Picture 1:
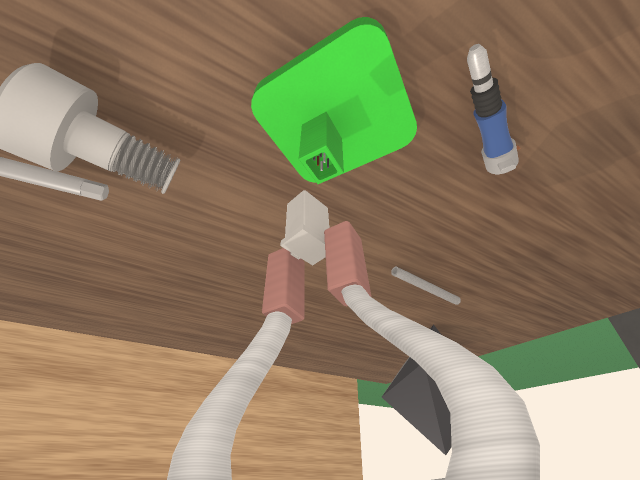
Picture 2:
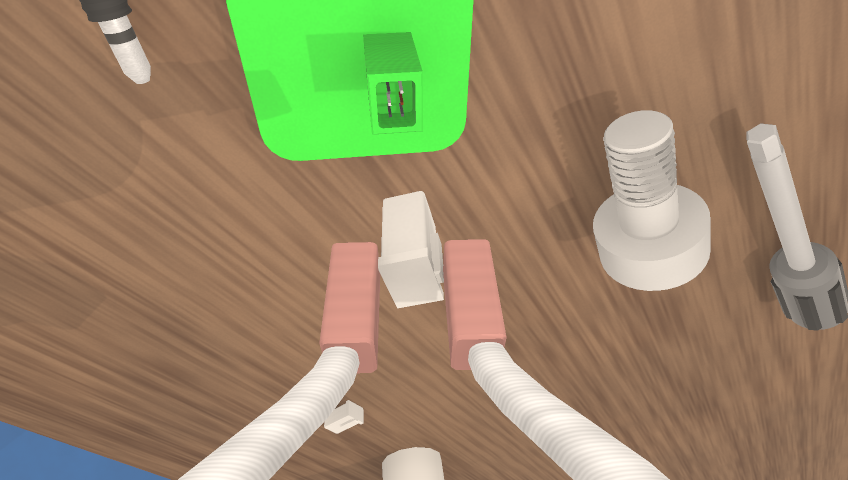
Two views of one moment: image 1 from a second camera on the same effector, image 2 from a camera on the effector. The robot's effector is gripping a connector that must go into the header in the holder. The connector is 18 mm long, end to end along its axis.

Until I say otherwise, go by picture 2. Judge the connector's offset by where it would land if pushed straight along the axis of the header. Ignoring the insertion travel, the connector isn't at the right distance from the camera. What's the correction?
Bring it closer to the camera.

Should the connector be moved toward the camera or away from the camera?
toward the camera

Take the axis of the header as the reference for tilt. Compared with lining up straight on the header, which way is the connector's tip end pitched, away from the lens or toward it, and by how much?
Toward the lens, 3°

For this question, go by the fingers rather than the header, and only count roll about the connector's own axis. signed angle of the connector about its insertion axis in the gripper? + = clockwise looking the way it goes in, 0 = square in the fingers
-14°

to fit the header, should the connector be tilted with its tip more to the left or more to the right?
left

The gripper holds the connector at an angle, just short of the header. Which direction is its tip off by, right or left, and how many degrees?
Right, 5 degrees

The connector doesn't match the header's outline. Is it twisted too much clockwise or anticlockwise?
anticlockwise

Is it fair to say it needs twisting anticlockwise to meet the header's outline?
No
